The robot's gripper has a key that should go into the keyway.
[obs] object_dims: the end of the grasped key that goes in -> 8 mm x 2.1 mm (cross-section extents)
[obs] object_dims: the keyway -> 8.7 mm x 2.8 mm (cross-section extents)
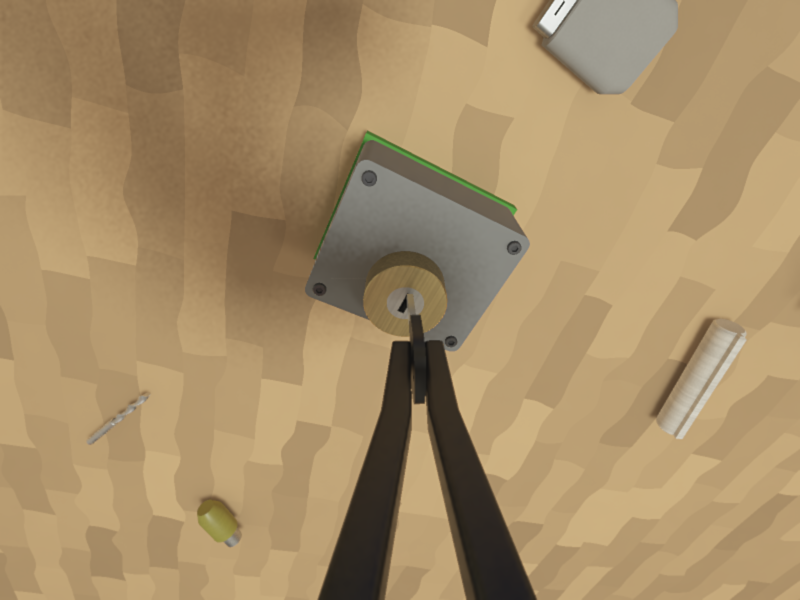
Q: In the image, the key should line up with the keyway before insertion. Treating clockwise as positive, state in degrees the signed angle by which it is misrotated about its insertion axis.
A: -27°

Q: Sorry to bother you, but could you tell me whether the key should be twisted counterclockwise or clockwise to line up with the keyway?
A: Clockwise

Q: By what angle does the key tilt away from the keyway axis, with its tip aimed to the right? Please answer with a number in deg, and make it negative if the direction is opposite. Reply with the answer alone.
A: -3

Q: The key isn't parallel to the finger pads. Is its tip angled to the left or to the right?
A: left

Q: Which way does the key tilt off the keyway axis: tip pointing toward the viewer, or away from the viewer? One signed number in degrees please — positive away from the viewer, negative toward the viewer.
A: 1

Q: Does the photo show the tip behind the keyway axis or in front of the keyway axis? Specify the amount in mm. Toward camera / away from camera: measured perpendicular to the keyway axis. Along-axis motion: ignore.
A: 2.7 mm in front

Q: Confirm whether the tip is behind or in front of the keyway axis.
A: in front
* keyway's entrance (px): [405, 303]
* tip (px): [409, 299]
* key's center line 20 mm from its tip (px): [413, 329]
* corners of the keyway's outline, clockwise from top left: [407, 293], [413, 295], [403, 313], [397, 310]
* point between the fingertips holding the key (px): [417, 352]
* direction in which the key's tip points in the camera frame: [-0.07, -0.50, 0.86]
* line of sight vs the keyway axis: 32°
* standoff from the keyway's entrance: 1.5 mm
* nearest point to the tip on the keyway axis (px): [405, 305]
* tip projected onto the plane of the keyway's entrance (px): [409, 297]
